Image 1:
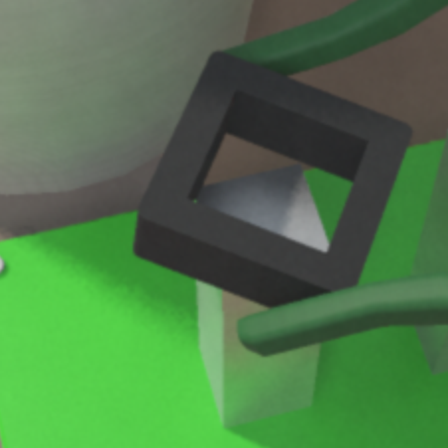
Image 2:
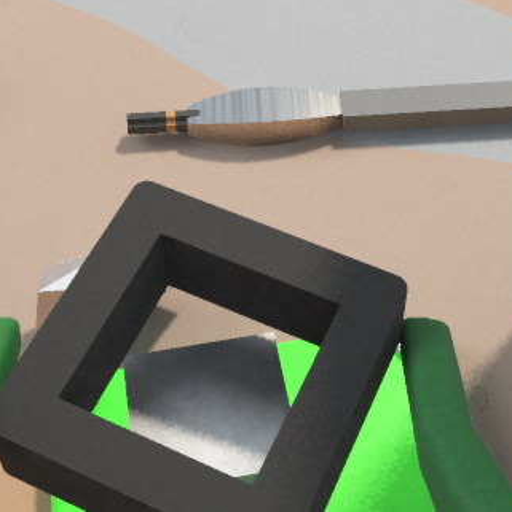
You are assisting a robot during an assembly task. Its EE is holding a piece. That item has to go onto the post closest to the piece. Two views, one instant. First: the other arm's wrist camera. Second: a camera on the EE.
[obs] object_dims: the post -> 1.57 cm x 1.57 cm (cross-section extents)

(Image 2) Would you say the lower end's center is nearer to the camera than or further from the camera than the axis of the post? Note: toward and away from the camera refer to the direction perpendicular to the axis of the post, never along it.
nearer
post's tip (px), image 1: (262, 222)
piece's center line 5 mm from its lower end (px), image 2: (205, 373)
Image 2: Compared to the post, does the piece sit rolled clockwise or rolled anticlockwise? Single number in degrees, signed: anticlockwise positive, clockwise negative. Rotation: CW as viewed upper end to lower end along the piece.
-35
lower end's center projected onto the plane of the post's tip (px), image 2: (210, 415)
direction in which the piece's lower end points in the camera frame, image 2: [0.01, 0.65, 0.76]
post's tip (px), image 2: (209, 408)
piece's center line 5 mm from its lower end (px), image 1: (274, 189)
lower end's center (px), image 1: (267, 210)
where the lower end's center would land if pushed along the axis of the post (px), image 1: (267, 221)
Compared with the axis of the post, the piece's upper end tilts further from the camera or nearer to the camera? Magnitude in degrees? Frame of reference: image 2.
nearer, 8°
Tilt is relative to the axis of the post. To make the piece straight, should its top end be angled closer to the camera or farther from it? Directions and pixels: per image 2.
It should be angled farther from the camera.
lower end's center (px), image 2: (208, 398)
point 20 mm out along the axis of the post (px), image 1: (266, 138)
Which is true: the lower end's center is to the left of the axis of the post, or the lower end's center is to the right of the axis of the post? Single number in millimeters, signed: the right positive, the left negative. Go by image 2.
0.1
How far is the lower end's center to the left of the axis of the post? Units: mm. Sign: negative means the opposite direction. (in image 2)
-0.1
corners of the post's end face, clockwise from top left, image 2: (122, 356), (273, 331), (303, 465), (136, 494)
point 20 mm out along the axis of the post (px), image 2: (194, 277)
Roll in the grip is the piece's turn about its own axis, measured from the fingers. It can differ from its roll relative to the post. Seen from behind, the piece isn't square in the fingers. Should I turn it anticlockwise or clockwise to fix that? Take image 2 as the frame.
anticlockwise
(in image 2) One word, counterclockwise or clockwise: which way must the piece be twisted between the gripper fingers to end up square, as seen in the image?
counterclockwise
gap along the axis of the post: 2.8 mm
